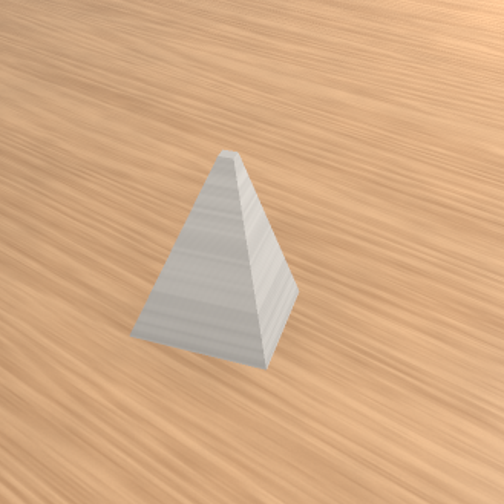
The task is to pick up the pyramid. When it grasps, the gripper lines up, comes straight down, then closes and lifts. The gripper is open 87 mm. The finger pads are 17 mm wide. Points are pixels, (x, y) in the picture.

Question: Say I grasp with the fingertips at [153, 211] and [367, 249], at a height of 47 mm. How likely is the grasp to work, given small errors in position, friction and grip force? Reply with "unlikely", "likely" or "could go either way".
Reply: likely
